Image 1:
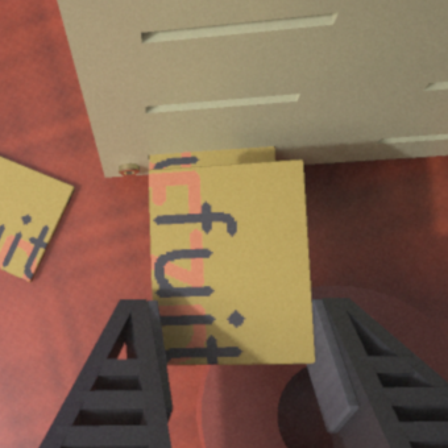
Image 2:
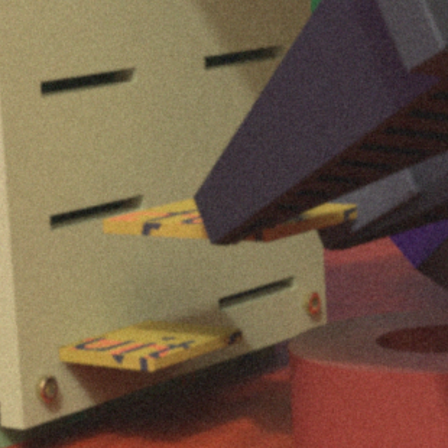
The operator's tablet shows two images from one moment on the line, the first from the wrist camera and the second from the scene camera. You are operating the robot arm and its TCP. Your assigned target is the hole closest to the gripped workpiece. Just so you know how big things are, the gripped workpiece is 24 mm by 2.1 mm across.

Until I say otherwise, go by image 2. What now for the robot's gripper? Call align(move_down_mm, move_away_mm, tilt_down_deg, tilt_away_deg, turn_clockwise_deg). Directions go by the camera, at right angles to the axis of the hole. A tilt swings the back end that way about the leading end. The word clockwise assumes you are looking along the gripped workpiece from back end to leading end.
align(0.0, 0.0, 0, 0, 0)
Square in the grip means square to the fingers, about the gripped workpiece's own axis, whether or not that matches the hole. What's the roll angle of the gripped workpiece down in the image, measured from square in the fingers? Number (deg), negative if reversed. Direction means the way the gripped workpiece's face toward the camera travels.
11
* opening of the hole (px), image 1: (220, 103)
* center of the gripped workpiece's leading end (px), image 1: (223, 166)
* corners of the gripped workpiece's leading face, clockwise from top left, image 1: (148, 169), (302, 159), (299, 163), (148, 173)
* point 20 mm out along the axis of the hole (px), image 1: (225, 222)
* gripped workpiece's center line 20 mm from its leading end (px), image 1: (228, 288)
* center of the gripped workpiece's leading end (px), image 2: (149, 214)
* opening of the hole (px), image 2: (98, 212)
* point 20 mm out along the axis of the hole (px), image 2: (195, 217)
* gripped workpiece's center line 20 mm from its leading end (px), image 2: (250, 220)
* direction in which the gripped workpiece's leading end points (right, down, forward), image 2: [-0.77, -0.04, 0.64]
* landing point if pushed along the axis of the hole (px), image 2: (98, 212)
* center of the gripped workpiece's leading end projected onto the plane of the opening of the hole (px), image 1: (220, 103)
